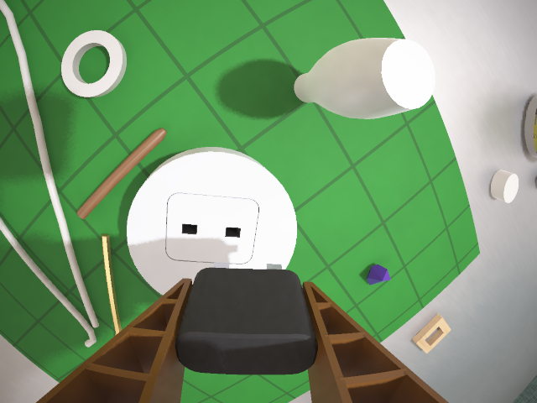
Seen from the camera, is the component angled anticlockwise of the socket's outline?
Yes

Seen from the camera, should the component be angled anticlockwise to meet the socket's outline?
No

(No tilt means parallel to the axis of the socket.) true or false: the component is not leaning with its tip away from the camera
false

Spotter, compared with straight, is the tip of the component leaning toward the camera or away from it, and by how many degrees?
Away from the camera, 2°

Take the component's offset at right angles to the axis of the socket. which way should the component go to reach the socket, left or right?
left

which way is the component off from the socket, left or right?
right

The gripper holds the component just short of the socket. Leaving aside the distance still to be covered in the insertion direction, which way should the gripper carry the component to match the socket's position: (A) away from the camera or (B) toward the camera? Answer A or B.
B

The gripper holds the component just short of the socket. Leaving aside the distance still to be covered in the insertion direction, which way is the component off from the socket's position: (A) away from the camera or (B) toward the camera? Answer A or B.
A

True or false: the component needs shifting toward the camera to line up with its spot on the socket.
True

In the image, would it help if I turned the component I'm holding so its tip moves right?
No
